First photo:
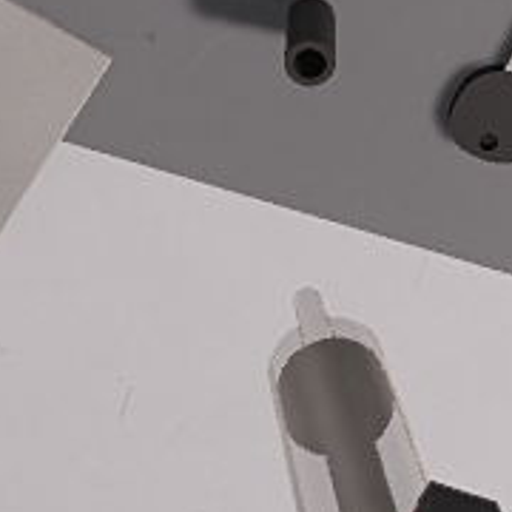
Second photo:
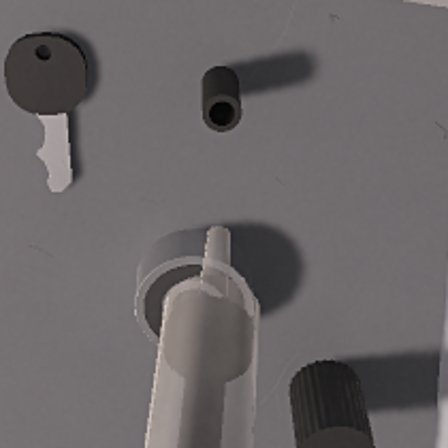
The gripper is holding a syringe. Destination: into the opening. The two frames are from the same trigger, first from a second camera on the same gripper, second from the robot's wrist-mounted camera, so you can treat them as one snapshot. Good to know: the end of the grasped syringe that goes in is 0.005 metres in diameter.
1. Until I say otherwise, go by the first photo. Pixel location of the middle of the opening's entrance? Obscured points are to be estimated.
(309, 64)
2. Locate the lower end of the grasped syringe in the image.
(307, 299)
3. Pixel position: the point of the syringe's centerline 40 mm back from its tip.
(352, 458)
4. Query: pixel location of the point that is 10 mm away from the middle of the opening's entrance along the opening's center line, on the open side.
(308, 90)
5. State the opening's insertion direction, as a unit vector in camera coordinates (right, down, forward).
[0.00, -0.56, 0.83]
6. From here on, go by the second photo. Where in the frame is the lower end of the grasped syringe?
(219, 234)
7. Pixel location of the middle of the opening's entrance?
(222, 113)
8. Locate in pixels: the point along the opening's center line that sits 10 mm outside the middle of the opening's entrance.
(223, 130)
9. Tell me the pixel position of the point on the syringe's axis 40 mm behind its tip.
(203, 405)
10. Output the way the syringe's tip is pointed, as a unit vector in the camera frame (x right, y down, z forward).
[0.11, -0.69, 0.71]
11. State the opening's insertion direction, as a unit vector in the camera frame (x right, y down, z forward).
[0.03, -0.54, 0.84]
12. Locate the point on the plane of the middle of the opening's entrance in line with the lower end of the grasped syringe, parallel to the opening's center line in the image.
(212, 97)
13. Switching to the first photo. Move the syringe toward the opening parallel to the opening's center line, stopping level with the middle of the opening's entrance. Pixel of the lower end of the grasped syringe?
(312, 85)
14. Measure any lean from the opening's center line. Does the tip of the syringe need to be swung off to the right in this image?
Yes.
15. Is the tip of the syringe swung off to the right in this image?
No.
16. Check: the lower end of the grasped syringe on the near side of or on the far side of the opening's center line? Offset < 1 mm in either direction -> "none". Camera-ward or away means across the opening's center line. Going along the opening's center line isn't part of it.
far side
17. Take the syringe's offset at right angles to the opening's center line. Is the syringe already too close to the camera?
No
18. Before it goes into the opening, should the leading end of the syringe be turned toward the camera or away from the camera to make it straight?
toward
